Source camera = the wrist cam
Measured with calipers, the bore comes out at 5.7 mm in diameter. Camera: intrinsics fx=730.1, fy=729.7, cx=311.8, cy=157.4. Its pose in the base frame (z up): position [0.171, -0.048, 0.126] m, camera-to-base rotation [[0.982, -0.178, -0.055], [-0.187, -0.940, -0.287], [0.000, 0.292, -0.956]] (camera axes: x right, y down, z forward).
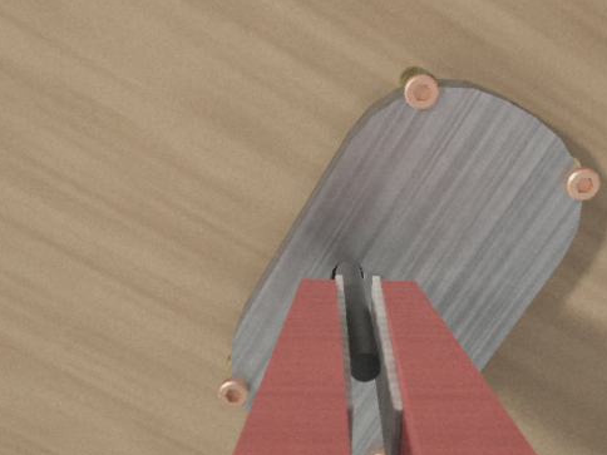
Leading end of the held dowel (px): [348, 272]
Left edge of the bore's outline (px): [331, 278]
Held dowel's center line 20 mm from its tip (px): [357, 326]
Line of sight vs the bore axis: 26 degrees
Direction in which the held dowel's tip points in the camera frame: [-0.02, -0.25, 0.97]
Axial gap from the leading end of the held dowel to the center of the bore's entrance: 0 mm
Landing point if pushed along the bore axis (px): [348, 272]
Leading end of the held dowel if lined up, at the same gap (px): [347, 278]
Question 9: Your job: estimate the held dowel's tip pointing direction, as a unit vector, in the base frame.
[-0.03, -0.04, -1.00]
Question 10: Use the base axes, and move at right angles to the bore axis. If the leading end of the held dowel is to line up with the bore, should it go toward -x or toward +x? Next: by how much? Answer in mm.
0 mm
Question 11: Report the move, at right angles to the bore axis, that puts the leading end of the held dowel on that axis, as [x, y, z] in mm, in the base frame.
[-0.3, -1.0, 0.0]
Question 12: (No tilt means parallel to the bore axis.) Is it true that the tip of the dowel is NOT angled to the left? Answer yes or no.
no
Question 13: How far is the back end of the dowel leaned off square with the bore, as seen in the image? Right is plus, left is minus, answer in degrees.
2°
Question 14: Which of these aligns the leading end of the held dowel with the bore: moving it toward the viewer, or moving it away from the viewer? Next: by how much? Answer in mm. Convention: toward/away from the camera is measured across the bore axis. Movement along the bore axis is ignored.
Away, 1 mm
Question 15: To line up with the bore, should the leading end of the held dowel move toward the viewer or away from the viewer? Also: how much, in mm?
Away, 1 mm
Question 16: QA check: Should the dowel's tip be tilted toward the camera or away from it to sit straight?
The tip should be tilted 2° toward the camera.
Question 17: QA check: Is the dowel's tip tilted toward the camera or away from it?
The tip is tilted 2° away from the camera.
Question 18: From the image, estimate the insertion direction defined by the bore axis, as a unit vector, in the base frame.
[0.00, 0.00, -1.00]
